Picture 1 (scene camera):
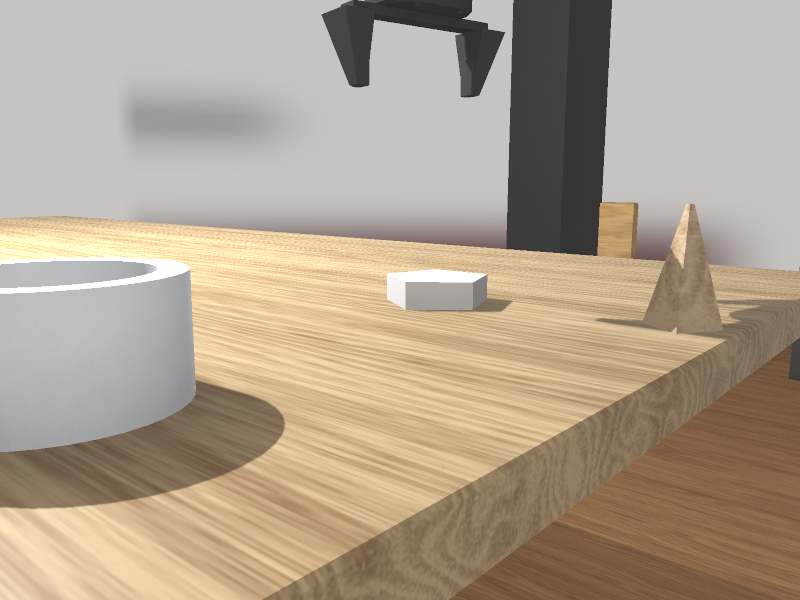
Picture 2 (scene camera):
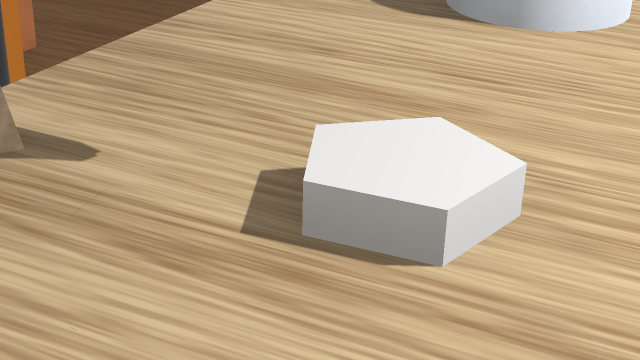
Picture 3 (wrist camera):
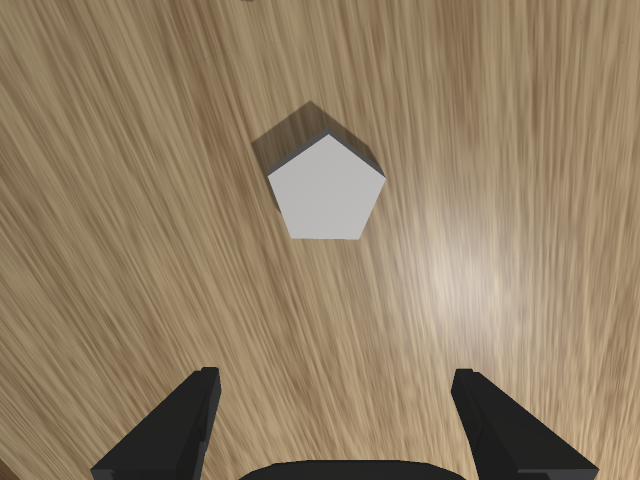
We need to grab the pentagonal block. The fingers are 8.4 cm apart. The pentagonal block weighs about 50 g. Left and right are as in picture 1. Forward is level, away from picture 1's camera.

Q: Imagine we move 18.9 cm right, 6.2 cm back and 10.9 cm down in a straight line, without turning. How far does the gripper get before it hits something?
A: About 21.4 cm
